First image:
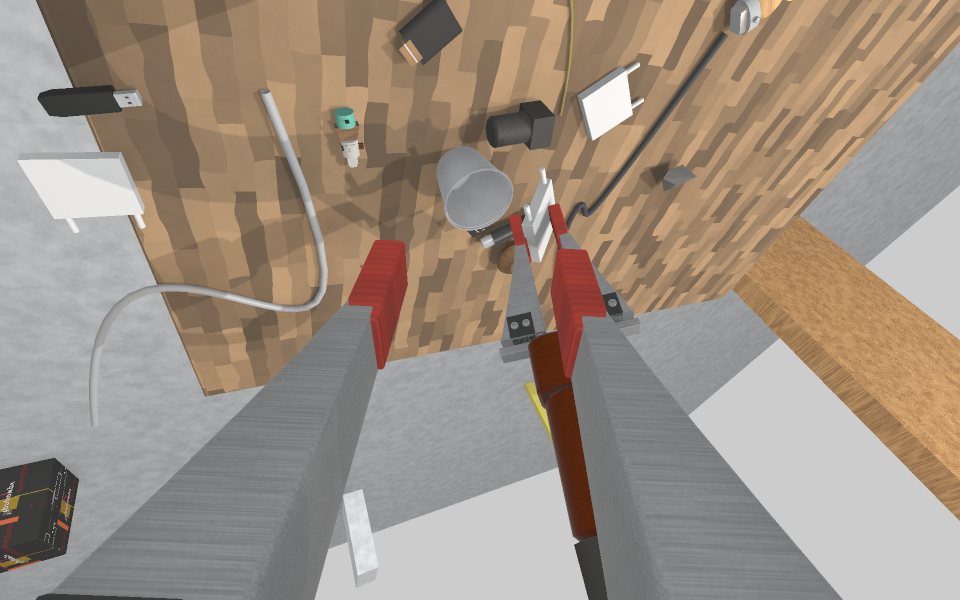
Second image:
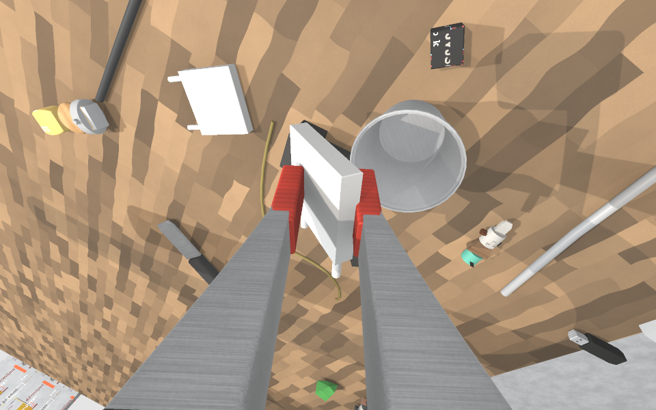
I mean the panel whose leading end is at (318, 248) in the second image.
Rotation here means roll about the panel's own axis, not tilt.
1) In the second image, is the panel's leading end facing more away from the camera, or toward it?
away

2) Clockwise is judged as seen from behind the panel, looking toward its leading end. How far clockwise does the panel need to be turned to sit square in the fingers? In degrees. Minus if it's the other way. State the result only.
28.3

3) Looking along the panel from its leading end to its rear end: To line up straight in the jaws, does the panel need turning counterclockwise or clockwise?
counterclockwise

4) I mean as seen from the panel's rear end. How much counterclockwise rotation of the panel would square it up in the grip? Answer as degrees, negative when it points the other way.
-28.3
